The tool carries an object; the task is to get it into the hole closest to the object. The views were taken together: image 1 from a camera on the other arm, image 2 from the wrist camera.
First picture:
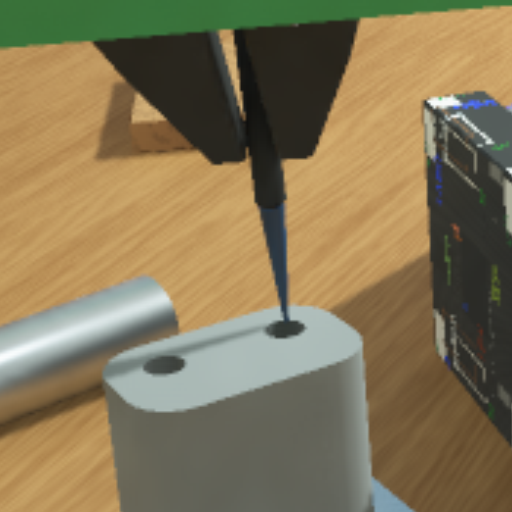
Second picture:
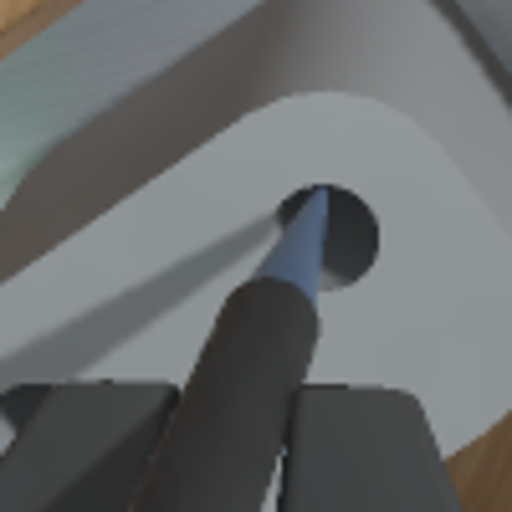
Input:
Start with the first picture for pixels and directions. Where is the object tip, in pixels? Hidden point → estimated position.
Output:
(286, 320)

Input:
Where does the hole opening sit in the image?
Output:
(284, 328)

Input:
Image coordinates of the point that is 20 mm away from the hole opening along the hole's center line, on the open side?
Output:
(276, 233)

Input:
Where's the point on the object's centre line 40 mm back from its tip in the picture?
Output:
(261, 125)

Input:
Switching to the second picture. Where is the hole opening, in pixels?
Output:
(323, 238)

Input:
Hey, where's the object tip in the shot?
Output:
(321, 193)

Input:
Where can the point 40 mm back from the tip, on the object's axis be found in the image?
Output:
(227, 432)

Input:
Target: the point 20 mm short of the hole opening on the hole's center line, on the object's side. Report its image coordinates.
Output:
(297, 352)

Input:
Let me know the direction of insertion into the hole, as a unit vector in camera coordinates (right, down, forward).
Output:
[-0.01, -0.18, 0.98]

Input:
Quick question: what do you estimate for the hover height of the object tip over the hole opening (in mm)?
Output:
0.2 mm

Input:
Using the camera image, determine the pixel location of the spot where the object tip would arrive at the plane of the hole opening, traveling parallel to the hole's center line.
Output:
(321, 193)

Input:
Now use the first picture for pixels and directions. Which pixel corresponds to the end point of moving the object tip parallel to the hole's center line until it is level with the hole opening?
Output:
(286, 321)

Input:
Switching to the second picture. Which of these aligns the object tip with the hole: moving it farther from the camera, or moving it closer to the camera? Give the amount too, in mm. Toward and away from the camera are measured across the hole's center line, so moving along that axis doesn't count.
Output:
farther, 3.2 mm

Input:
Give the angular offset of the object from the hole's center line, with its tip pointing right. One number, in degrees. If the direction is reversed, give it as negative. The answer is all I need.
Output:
2.5

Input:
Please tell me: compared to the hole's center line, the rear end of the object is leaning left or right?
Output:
left

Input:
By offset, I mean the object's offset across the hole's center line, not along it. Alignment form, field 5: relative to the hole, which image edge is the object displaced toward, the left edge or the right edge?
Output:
Left edge

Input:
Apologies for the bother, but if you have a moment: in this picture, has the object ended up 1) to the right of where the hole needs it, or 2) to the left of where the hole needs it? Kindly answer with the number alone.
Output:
2
